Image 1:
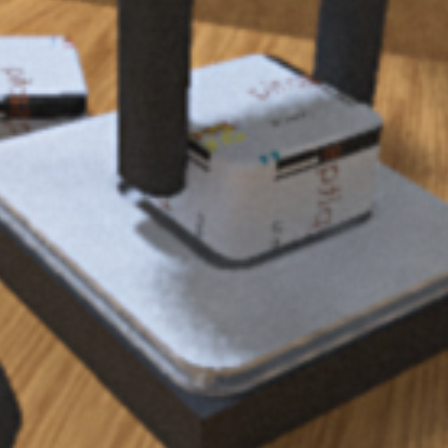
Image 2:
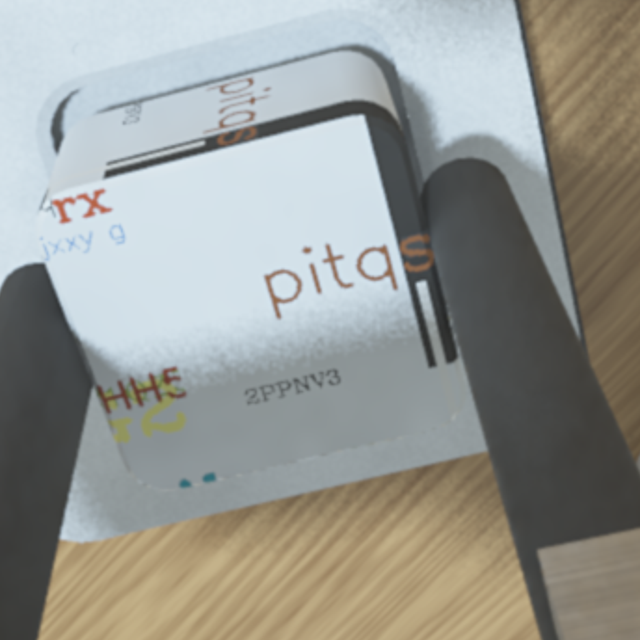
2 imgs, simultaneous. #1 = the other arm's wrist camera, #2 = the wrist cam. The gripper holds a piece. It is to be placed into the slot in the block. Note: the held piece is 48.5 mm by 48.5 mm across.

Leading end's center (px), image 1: (248, 194)
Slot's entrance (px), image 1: (244, 195)
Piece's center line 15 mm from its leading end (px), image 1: (252, 142)
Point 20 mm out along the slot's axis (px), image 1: (250, 127)
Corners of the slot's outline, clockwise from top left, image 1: (104, 178), (258, 132), (384, 212), (226, 274)
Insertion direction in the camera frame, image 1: [-0.09, 0.86, 0.50]
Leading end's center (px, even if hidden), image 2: (255, 226)
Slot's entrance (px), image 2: (253, 212)
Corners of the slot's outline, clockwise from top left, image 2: (34, 101), (382, 9), (456, 314), (141, 390)
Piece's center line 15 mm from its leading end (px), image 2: (256, 276)
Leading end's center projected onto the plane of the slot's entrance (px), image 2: (255, 222)
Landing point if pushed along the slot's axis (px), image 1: (247, 198)

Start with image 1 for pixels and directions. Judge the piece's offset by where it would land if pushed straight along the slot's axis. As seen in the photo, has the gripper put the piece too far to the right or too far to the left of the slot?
It has put it too far to the right.

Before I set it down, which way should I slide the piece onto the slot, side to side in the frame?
Left

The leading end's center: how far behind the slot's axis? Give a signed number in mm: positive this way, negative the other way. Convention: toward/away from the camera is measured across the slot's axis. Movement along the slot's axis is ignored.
-1.5

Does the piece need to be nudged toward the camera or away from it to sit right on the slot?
Away from it

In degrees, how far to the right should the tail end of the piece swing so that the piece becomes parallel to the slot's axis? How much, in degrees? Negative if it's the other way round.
0

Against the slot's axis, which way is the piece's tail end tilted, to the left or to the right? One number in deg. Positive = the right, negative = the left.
0
